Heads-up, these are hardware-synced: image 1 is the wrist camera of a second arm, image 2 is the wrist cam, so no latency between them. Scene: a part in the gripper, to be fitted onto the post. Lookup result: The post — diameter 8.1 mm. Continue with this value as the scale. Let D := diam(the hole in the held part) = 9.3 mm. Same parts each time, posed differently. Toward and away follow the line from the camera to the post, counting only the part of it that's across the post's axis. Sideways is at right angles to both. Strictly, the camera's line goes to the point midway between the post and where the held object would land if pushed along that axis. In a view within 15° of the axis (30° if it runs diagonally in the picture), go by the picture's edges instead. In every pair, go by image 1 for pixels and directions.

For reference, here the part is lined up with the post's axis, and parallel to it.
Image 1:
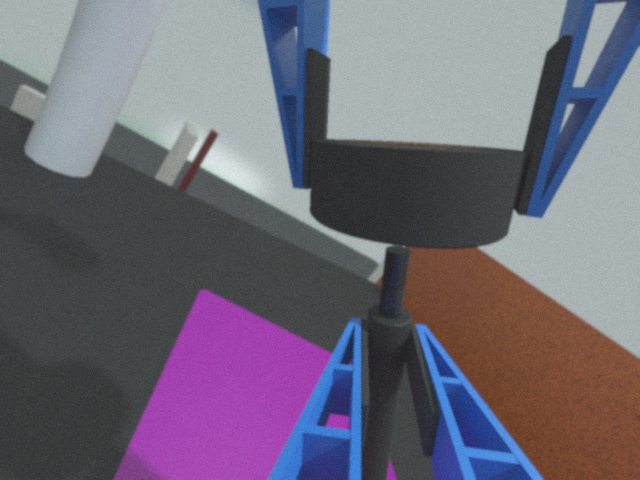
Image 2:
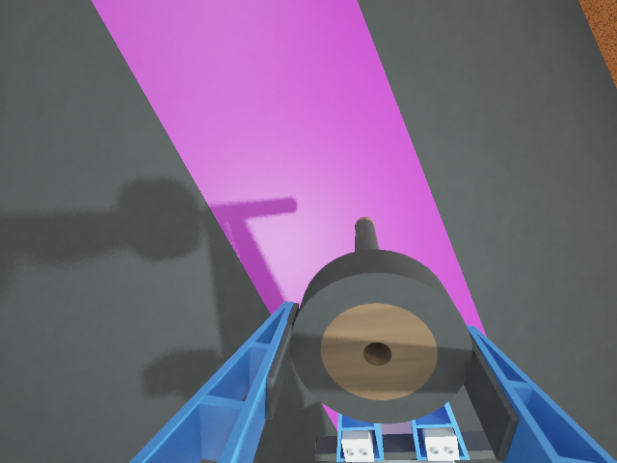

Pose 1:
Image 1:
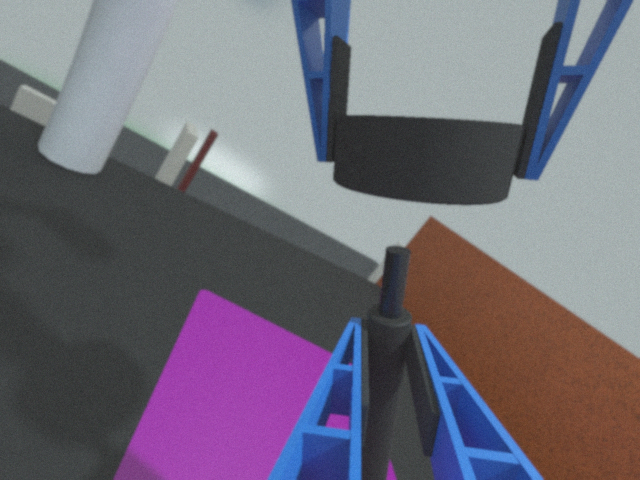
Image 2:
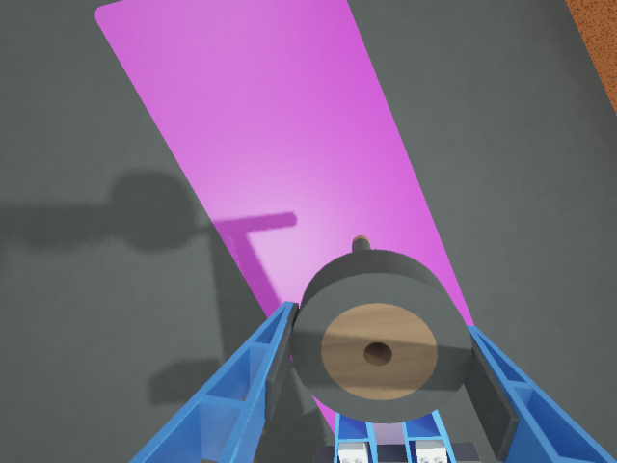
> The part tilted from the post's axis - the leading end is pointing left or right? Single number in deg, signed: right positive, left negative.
-0.9
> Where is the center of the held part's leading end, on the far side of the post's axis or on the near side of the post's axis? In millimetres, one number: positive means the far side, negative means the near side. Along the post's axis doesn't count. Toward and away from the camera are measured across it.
17.9
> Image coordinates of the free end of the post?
[398, 249]
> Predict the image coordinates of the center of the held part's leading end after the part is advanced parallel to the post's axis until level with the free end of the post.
[407, 235]
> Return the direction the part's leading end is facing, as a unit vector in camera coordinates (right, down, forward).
[-0.06, 0.94, 0.33]

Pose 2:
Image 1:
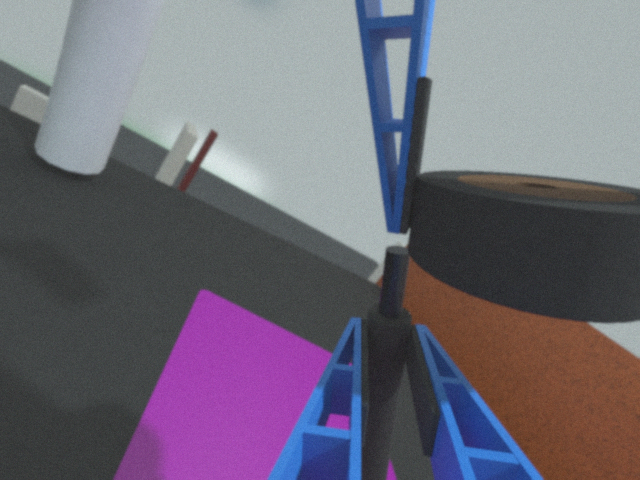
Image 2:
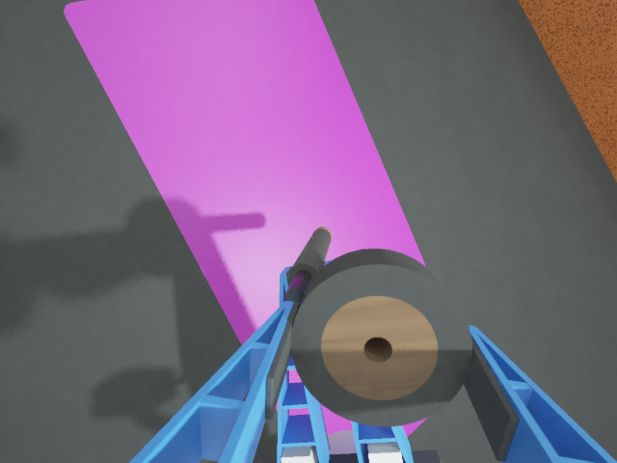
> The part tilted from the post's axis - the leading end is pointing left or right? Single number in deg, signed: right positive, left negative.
0.0
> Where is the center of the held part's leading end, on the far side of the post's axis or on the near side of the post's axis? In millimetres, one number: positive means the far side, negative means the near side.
-3.1
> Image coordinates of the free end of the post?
[398, 249]
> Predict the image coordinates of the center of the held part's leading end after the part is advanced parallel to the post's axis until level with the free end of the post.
[513, 275]
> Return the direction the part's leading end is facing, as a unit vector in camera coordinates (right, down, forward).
[-0.04, 0.94, 0.33]

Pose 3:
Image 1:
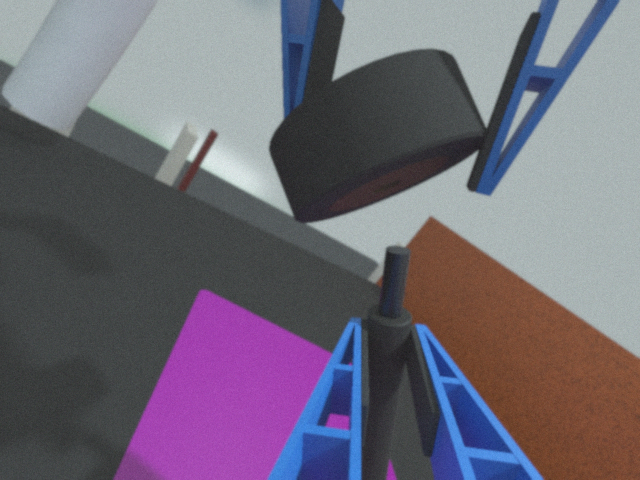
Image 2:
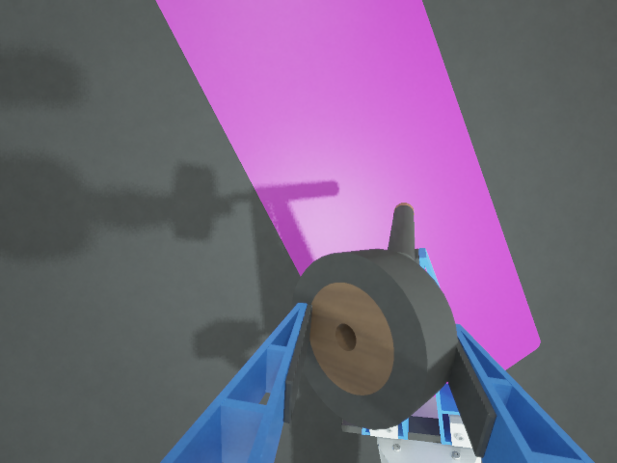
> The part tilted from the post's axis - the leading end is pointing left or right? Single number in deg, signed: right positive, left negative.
28.5
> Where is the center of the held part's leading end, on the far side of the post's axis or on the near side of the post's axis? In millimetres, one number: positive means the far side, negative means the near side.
-3.4
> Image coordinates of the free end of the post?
[398, 249]
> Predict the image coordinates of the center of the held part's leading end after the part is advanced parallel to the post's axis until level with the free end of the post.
[379, 251]
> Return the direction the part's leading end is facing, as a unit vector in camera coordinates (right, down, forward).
[0.36, 0.93, -0.08]

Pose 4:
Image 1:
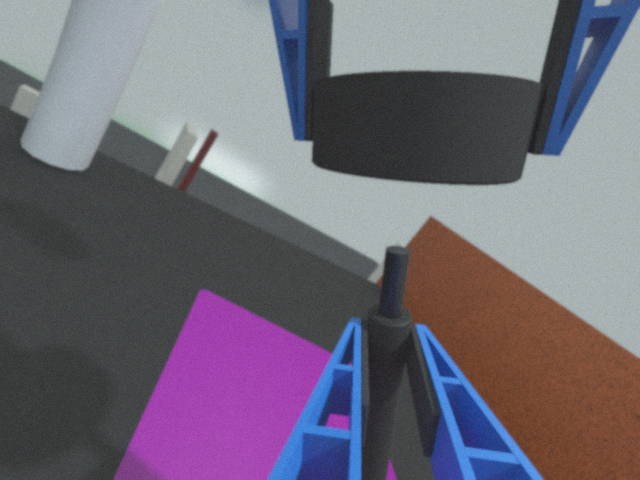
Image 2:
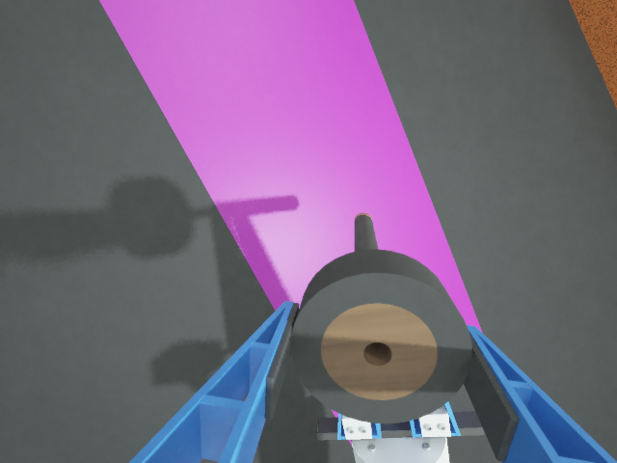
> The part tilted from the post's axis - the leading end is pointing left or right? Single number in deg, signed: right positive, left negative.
-0.3
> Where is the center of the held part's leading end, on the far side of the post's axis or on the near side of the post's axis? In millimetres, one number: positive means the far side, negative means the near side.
0.2
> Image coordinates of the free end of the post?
[398, 249]
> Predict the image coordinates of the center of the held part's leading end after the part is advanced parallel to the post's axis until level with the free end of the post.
[398, 249]
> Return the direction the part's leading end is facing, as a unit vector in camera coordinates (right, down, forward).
[-0.05, 0.94, 0.33]
